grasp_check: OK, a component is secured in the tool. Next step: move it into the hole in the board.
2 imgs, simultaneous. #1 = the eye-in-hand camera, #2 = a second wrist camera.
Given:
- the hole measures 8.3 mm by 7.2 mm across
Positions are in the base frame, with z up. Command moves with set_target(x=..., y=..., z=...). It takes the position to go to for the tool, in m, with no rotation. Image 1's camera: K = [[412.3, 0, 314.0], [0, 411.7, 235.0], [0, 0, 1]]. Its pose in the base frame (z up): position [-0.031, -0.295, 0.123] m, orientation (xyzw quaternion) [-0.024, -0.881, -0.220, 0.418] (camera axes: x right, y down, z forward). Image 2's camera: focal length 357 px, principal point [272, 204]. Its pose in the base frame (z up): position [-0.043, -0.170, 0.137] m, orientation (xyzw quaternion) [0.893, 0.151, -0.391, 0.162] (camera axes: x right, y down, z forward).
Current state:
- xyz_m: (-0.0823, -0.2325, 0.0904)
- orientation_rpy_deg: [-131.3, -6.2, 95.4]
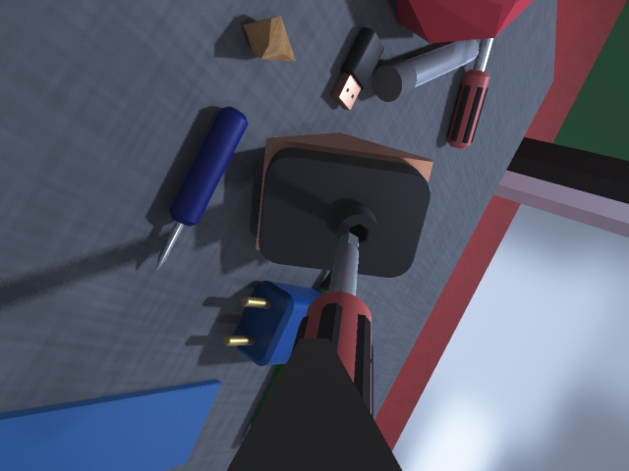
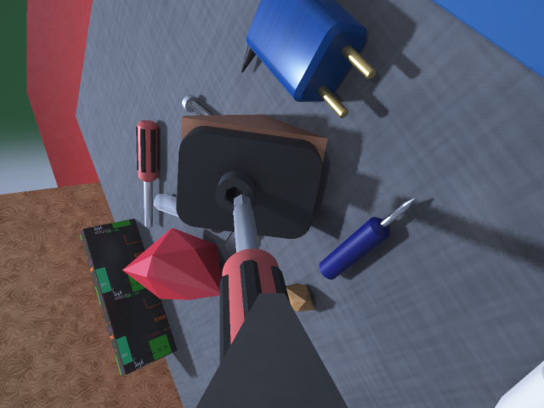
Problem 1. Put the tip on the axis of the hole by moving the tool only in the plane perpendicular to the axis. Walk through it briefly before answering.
Now at (-0.0823, -0.2325, 0.0904)
Move by (-0.0026, -0.0006, 0.0029)
x: -0.0823 - 0.0026 = -0.0849
y: -0.2325 - 0.0006 = -0.2331
z: 0.0904 + 0.0029 = 0.0933
Answer: set_target(x=-0.0849, y=-0.2331, z=0.0933)
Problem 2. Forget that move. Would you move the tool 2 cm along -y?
set_target(x=-0.0823, y=-0.2525, z=0.0904)
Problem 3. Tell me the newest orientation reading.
[-131.3, -6.2, 95.4]
